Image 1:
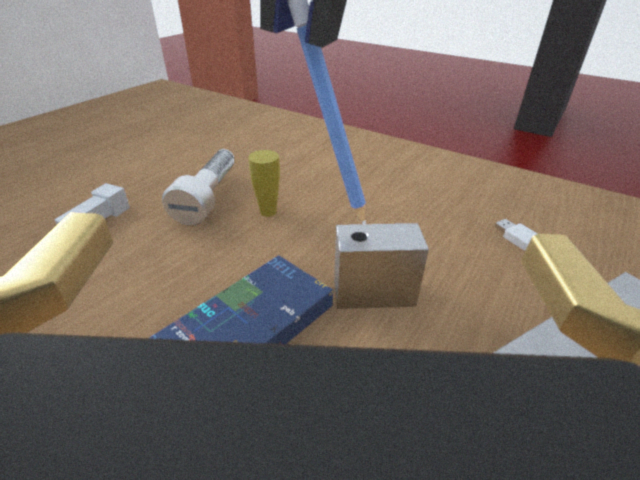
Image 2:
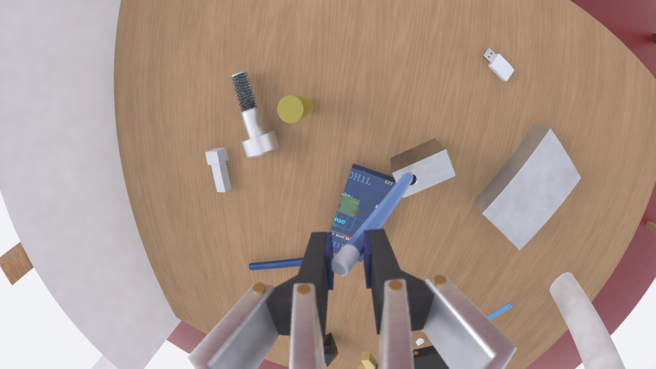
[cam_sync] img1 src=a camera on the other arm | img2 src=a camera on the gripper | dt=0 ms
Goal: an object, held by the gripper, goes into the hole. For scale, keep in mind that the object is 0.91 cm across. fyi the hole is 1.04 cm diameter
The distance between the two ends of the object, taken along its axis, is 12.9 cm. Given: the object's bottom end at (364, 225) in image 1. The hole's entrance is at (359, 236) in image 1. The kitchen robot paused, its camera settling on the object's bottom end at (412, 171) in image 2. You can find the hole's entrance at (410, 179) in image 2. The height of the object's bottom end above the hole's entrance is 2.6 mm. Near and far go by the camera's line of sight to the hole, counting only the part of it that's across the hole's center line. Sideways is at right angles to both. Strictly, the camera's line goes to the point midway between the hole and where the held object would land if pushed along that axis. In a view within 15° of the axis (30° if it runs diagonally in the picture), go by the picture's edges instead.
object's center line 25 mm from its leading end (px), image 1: (354, 190)
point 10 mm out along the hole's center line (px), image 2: (412, 184)
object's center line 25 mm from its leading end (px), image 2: (405, 181)
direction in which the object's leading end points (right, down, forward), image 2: [0.53, -0.36, 0.77]
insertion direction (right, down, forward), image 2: [0.22, -0.37, 0.90]
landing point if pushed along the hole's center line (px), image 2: (411, 170)
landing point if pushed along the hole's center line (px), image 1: (364, 228)
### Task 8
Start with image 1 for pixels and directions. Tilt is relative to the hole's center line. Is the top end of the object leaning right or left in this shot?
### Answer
Left.
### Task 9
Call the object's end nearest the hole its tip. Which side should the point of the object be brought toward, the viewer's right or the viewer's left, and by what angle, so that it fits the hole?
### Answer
The viewer's left, 19°
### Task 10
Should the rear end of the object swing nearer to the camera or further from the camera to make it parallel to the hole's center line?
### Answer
nearer
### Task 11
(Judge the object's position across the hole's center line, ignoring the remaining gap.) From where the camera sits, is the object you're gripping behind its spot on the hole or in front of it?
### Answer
Behind
